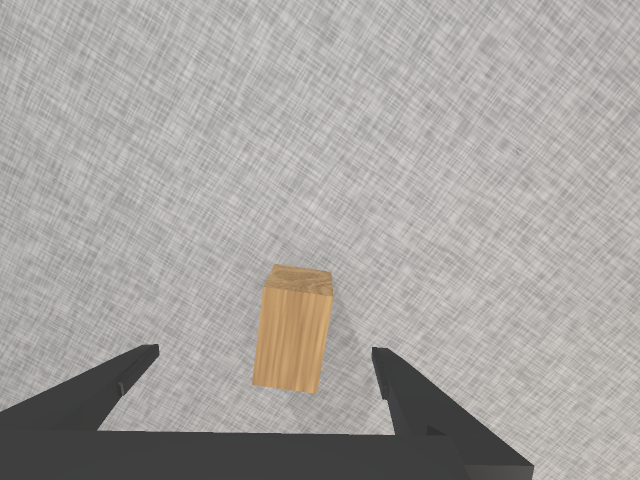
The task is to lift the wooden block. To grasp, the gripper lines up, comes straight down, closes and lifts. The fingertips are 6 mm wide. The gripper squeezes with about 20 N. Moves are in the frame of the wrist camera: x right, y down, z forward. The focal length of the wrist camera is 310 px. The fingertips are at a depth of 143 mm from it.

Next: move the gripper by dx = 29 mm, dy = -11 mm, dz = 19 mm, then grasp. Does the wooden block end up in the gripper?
Yes.

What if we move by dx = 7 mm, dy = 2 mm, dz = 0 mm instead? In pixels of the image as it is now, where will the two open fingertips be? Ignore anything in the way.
[175, 353] and [387, 356]

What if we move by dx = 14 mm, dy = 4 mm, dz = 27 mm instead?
[211, 338] and [389, 340]

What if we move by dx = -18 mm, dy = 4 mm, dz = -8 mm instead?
[107, 365] and [332, 368]

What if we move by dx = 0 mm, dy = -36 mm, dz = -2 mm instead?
[157, 270] and [372, 273]
